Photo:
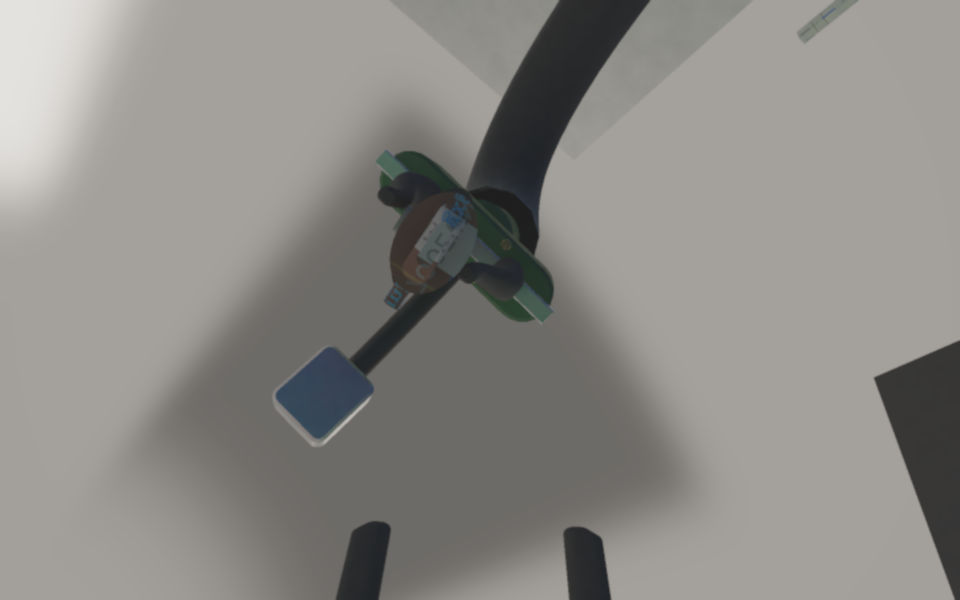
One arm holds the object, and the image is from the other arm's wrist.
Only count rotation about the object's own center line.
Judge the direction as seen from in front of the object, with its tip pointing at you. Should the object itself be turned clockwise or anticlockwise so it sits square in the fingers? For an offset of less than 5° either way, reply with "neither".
clockwise
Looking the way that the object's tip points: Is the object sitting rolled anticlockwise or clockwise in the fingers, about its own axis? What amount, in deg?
10° clockwise
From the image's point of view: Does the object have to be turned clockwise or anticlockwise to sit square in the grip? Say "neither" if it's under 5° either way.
clockwise
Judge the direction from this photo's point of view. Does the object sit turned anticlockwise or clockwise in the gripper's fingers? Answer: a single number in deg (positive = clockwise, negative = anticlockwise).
-10
